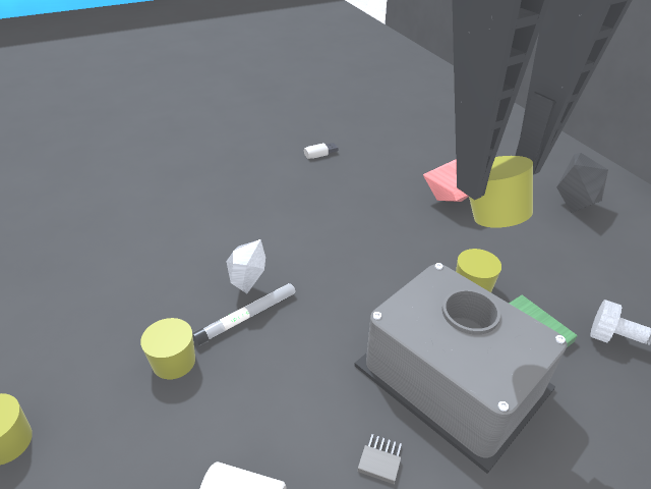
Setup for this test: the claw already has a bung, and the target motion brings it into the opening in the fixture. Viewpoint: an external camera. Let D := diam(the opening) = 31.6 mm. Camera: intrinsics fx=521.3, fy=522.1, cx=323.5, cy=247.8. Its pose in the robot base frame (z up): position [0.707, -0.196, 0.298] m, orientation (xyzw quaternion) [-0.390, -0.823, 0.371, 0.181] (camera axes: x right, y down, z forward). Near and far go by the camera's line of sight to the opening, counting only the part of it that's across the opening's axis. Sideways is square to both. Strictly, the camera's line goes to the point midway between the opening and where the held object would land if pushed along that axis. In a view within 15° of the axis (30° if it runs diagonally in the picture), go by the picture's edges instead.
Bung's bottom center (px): [502, 214]
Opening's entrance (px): [471, 309]
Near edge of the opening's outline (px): [466, 327]
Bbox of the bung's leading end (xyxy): [474, 203, 532, 227]
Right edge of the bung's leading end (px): [532, 213]
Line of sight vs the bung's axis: 64.9°
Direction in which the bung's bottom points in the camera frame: [0.25, 0.87, 0.42]
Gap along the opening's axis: 76.9 mm
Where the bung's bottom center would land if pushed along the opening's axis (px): [473, 313]
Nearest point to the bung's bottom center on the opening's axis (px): [499, 210]
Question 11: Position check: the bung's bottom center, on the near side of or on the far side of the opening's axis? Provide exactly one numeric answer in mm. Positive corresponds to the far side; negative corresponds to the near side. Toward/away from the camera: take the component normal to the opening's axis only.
-2.8
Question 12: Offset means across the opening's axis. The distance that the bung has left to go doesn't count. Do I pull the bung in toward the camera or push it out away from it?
Push it out away from the camera, 2.8 mm.
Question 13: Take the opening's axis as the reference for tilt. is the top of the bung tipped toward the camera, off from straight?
no
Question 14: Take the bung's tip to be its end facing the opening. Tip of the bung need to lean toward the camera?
No
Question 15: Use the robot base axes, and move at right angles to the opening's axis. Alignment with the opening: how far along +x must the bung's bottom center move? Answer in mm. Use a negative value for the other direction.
-2.1
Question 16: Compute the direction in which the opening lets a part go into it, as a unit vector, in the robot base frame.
[0.00, 0.00, -1.00]
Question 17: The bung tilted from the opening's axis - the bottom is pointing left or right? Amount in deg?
Right, 19.7°
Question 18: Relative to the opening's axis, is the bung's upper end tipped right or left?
Left
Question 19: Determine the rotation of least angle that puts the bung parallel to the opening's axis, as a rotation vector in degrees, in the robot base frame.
[-21, 2, 0]
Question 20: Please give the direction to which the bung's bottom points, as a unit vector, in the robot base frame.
[0.04, 0.36, -0.93]
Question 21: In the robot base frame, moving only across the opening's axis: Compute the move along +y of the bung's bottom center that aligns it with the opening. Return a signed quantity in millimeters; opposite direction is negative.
-2.7
